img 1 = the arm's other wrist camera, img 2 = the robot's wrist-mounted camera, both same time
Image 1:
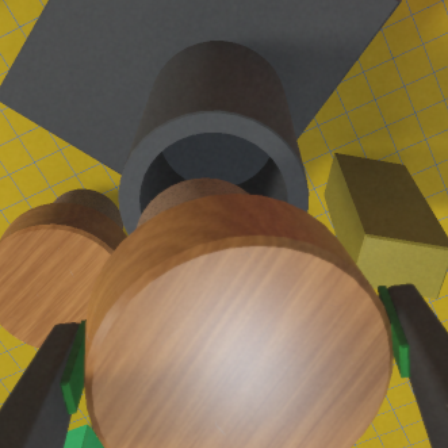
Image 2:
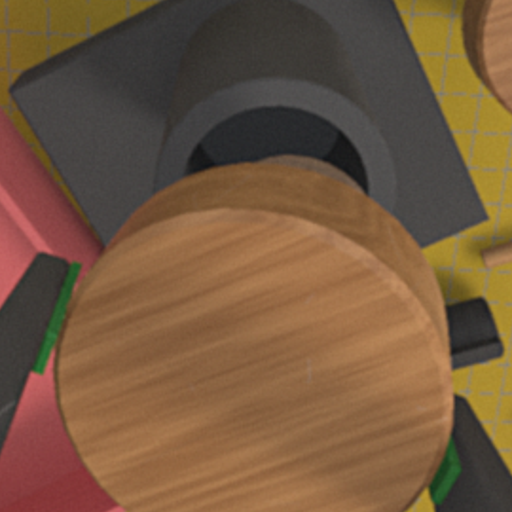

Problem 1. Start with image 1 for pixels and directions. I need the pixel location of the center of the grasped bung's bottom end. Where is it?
(201, 241)
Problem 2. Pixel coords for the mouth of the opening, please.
(213, 202)
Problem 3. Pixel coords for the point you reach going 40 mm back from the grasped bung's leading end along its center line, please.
(239, 362)
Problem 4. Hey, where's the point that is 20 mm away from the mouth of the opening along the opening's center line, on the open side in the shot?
(211, 247)
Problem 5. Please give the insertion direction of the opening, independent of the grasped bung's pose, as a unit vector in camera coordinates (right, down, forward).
[0.00, -0.41, 0.91]
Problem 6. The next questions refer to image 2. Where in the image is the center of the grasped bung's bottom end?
(292, 237)
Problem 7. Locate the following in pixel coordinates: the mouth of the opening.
(274, 196)
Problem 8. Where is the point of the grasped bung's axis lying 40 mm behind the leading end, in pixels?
(252, 378)
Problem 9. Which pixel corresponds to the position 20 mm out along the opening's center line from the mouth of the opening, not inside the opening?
(279, 250)
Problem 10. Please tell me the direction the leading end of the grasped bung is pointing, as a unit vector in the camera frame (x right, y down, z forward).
[0.16, -0.33, 0.93]
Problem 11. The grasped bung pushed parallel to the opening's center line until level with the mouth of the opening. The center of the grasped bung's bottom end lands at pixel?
(287, 196)
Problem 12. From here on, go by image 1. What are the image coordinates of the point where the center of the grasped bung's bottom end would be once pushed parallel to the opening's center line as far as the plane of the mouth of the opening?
(204, 206)
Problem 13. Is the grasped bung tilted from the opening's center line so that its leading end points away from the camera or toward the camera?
away
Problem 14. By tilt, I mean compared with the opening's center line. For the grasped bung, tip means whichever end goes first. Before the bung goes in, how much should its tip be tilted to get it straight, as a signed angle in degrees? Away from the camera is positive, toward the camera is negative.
-3°
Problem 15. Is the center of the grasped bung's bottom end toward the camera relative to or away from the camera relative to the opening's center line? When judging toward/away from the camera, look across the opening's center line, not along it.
away
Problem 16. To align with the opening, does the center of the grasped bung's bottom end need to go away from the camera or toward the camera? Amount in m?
toward, 0.001 m
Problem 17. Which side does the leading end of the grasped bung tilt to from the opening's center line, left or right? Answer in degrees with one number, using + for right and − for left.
-9
